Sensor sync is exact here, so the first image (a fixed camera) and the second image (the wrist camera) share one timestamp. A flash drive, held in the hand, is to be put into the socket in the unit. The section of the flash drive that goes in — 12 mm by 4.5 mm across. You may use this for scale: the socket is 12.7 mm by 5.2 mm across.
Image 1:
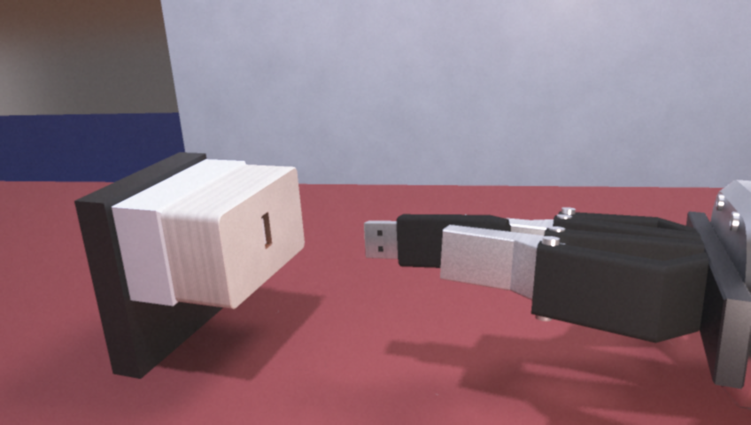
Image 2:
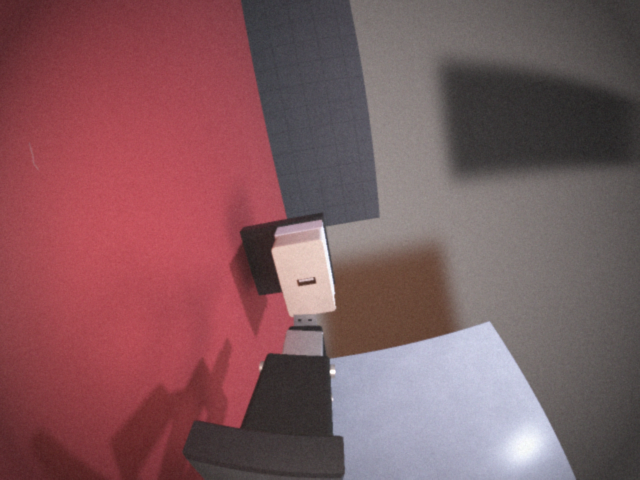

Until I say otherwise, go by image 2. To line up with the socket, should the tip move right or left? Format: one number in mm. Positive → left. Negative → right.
-0.3

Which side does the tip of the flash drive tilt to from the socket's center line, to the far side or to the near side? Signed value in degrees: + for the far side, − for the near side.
1

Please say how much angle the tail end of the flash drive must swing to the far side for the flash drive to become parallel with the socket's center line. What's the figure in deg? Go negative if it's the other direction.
1

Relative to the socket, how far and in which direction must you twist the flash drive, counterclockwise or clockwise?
Twist it 11° counterclockwise.

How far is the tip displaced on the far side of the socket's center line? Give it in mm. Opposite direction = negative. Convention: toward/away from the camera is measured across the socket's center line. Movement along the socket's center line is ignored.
1.2

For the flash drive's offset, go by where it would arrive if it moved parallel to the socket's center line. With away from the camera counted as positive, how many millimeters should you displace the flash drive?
-1.2 mm
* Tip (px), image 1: [367, 239]
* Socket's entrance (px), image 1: [266, 230]
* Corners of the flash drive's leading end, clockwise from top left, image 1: [363, 222], [368, 220], [370, 255], [365, 258]
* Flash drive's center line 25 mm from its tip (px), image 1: [438, 241]
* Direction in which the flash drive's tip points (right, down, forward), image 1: [-0.92, -0.01, 0.38]
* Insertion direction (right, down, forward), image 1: [-0.93, -0.07, 0.35]
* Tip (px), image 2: [304, 317]
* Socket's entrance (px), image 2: [306, 281]
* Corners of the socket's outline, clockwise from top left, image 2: [296, 279], [315, 276], [316, 283], [297, 286]
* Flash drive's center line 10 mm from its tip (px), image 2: [305, 328]
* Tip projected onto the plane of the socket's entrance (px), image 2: [306, 283]
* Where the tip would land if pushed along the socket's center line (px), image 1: [268, 230]
